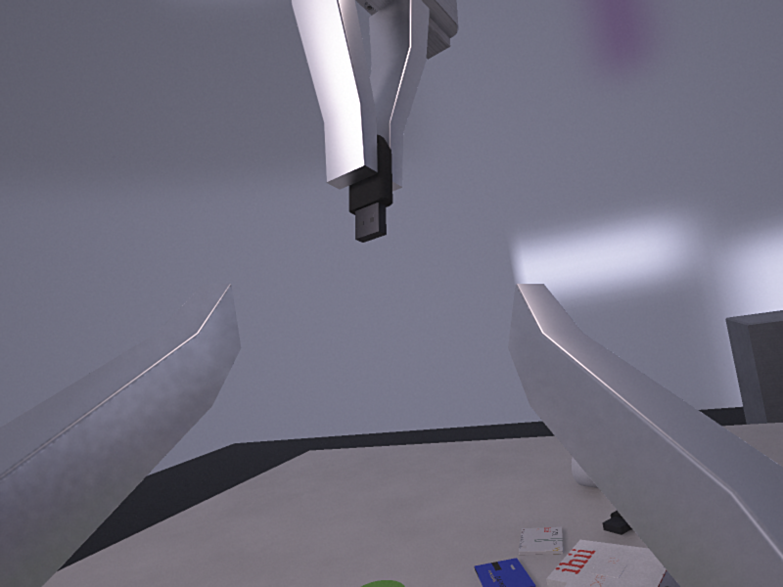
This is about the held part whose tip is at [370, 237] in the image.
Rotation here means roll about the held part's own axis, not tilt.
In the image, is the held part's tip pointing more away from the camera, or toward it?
Toward
